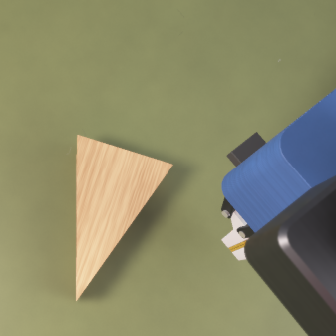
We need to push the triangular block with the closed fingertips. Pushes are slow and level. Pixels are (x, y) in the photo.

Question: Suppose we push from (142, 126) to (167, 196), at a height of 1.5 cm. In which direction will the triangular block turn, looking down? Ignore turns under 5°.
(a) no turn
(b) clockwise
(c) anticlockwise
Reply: b

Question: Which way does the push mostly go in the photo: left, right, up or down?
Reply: down
